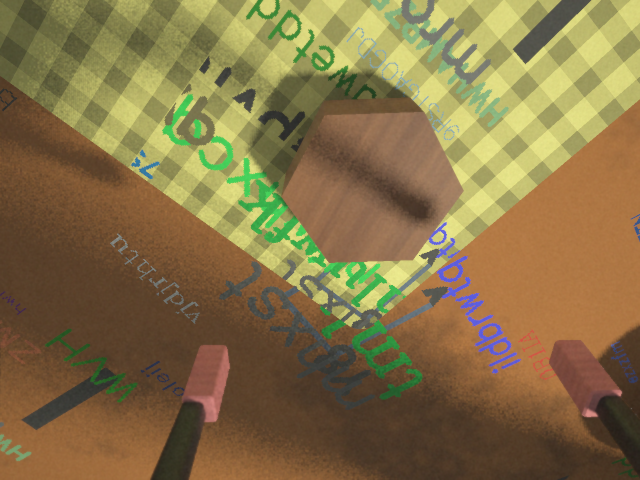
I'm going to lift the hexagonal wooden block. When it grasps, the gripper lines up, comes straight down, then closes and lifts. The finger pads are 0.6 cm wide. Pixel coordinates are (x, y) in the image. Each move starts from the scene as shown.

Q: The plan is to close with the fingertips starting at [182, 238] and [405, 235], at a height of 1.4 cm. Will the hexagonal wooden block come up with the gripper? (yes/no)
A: no

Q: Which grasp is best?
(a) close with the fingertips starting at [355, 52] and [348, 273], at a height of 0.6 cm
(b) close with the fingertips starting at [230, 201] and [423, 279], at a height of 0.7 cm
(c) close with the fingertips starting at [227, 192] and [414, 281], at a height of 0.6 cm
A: (a)

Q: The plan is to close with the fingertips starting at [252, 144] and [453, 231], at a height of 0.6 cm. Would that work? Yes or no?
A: Yes
